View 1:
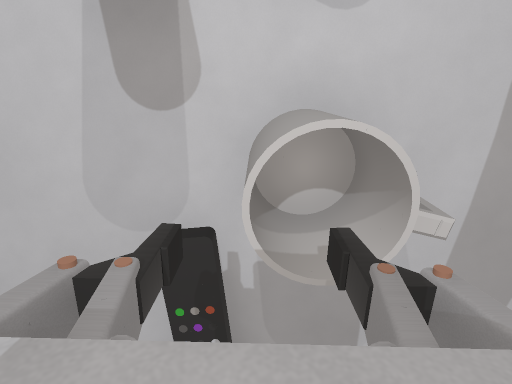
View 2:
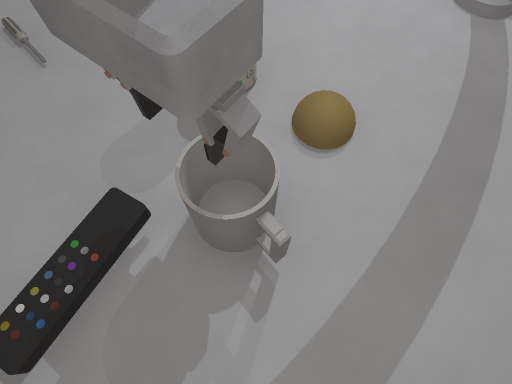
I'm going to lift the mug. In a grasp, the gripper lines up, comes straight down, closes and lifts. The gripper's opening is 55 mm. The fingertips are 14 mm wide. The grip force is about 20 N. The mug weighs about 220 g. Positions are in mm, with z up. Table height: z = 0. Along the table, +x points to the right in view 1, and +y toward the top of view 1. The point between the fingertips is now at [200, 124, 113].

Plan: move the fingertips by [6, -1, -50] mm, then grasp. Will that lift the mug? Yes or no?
Yes
